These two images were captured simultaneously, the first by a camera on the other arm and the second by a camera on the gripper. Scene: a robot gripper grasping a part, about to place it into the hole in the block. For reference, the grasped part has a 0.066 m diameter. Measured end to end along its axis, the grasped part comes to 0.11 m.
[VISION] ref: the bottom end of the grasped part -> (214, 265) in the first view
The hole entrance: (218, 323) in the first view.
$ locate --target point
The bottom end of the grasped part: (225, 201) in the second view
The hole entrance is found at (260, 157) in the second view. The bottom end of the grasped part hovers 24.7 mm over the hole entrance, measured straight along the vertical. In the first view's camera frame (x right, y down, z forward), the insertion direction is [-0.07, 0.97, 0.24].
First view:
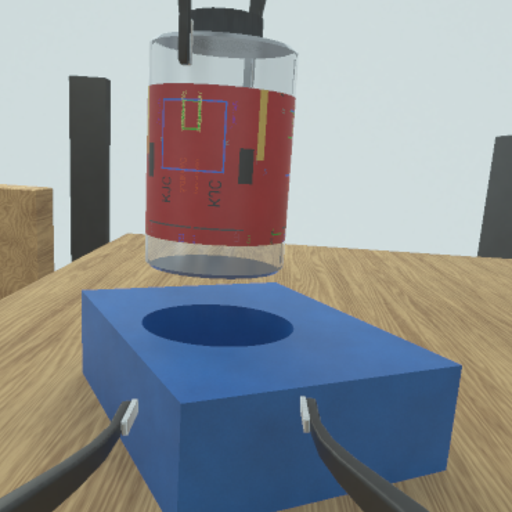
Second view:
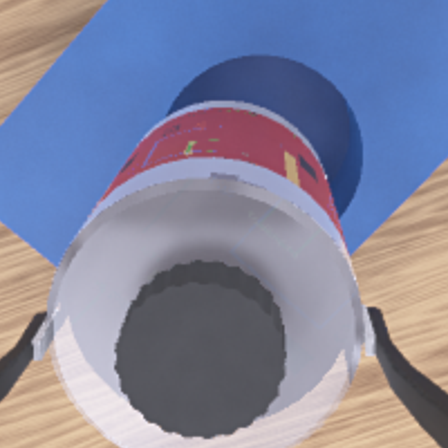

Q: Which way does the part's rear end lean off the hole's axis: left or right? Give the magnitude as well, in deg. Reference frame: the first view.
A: 0°
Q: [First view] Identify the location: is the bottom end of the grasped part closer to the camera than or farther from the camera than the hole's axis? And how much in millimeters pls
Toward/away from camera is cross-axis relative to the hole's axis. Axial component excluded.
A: Farther, 13.7 mm
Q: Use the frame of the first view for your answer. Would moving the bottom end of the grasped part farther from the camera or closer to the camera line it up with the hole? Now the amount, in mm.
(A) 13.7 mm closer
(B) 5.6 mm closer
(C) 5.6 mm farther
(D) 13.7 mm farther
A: A
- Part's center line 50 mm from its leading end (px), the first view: (219, 159)
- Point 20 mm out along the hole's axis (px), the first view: (220, 281)
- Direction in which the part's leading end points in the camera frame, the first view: [-0.07, 0.97, 0.24]
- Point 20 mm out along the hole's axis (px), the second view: (260, 172)
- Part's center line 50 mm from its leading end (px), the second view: (217, 255)
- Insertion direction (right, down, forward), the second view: [-0.01, -0.25, 0.97]
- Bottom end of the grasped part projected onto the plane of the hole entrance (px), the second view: (228, 182)
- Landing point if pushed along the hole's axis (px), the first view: (212, 315)
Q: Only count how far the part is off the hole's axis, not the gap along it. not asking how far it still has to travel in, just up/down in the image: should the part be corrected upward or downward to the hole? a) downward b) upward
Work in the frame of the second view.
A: b
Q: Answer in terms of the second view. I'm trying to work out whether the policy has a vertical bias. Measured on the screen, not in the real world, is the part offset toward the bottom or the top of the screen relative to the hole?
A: Bottom
